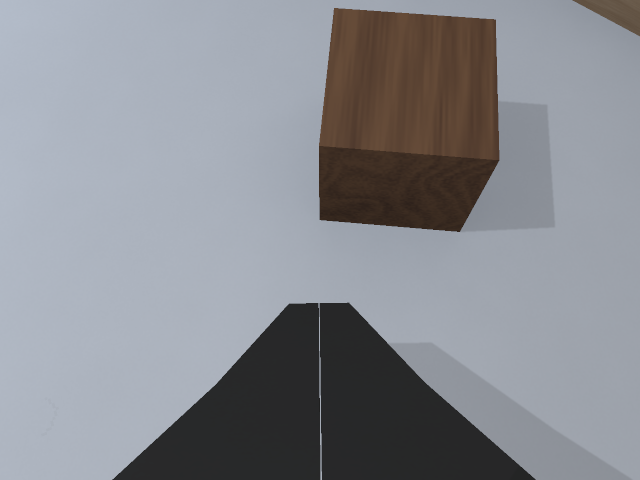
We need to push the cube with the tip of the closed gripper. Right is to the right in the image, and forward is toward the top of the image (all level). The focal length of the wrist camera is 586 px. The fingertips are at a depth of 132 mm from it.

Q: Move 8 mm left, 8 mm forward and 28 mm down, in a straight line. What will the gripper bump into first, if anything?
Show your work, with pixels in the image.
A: Path of the gripper's tip: (319, 319) to (289, 317)
Height above the table: 36 mm to 8 mm
Nothing is in the way.
Answer: Nothing
